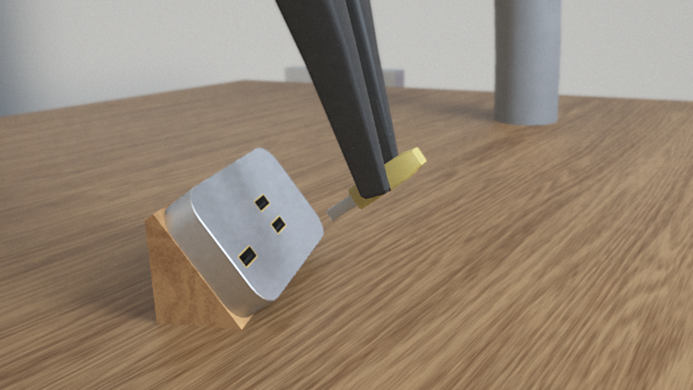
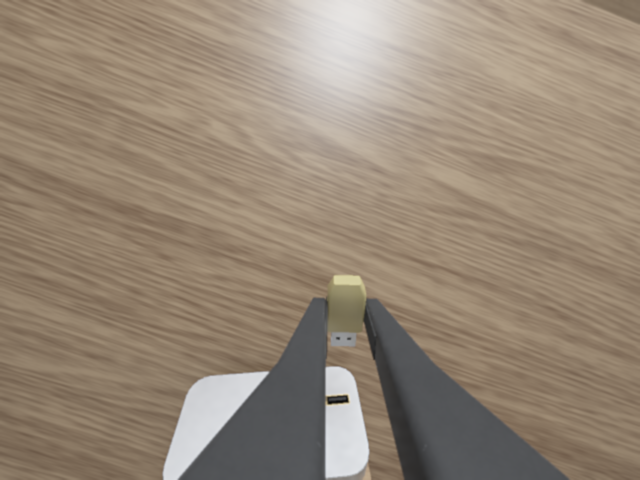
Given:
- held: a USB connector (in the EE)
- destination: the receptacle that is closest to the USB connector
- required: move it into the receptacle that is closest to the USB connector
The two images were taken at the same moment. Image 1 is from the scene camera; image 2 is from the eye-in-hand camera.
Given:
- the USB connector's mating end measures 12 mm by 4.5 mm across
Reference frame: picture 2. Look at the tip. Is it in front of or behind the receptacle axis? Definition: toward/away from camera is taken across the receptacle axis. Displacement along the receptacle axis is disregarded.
Behind

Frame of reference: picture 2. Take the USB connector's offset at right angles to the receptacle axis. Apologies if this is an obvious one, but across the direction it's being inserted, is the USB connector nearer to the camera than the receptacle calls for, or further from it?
further
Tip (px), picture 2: (342, 342)
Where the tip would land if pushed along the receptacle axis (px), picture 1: (253, 267)
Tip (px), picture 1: (333, 213)
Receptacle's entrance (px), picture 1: (247, 256)

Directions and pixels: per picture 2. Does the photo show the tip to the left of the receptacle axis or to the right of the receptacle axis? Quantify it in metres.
0.0007 m right
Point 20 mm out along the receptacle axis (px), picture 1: (285, 231)
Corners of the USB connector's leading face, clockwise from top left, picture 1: (325, 211), (335, 205), (341, 214), (332, 221)
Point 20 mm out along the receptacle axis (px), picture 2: (339, 377)
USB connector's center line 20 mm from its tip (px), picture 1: (375, 185)
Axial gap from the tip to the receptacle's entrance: 0.0416 m

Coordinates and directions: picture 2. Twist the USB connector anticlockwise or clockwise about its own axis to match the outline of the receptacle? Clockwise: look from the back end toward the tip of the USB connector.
Anticlockwise

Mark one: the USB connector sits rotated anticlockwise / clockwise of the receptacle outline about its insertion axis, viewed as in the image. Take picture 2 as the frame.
clockwise
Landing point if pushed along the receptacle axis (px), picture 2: (339, 391)
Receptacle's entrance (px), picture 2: (337, 399)

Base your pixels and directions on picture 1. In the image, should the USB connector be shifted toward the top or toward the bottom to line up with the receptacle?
Toward the top

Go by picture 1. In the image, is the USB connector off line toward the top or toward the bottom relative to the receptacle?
Toward the bottom

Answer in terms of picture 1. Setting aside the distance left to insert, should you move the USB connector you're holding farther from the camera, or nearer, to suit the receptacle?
Farther
